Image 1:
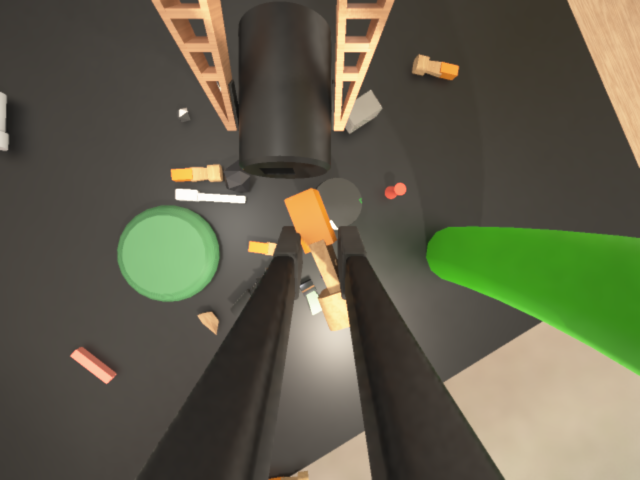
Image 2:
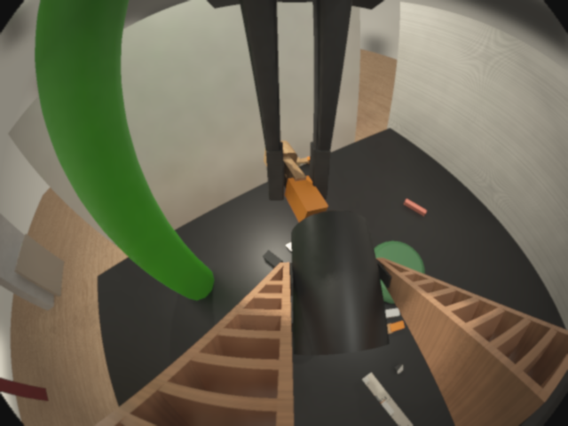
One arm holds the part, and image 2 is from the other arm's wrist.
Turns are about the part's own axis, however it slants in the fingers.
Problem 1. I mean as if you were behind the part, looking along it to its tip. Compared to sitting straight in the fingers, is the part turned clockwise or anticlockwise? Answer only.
anticlockwise
